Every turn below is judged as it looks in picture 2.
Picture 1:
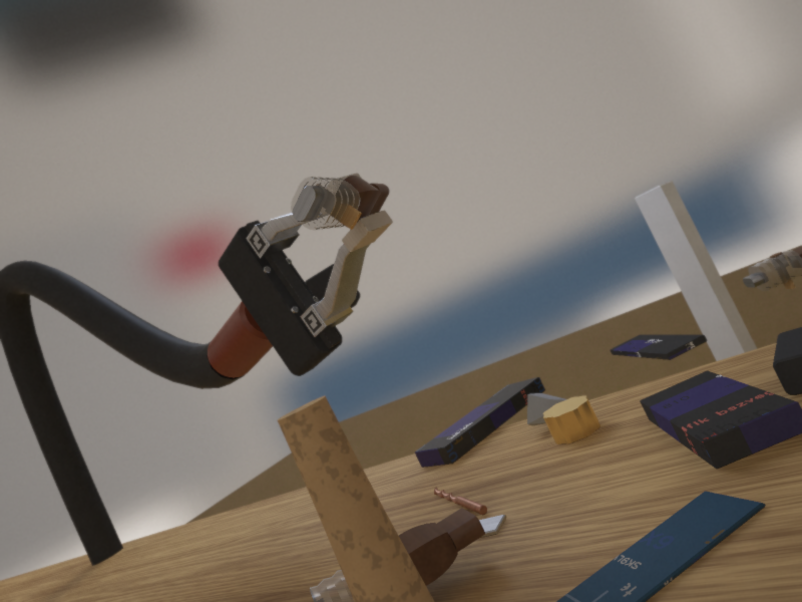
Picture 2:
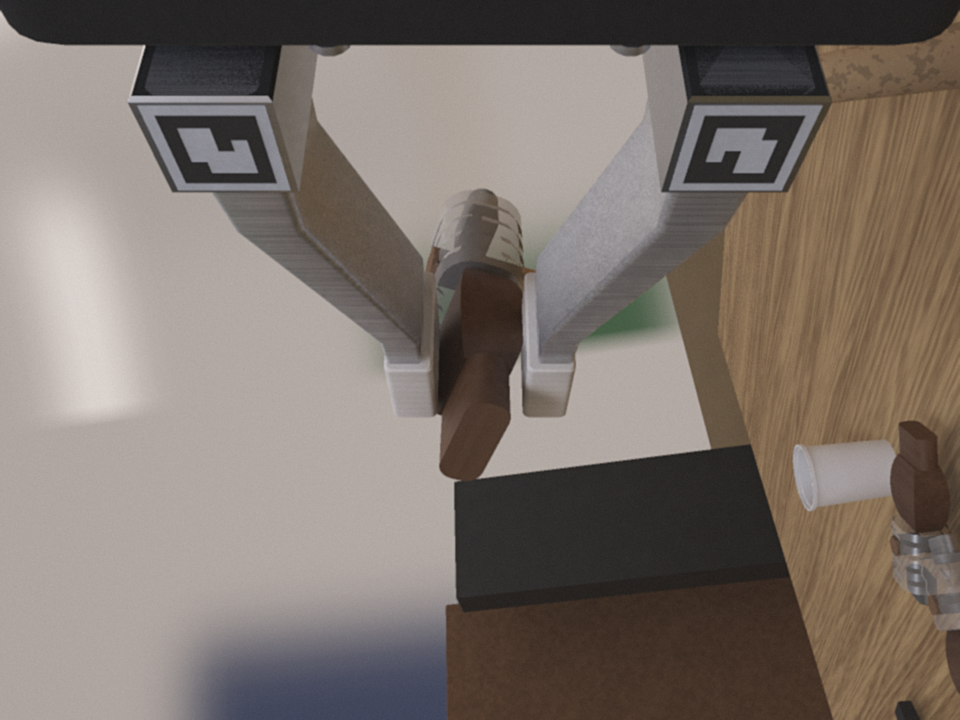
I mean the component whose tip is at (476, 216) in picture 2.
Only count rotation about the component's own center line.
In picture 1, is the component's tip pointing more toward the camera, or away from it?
toward
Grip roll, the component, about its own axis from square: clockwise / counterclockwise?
clockwise
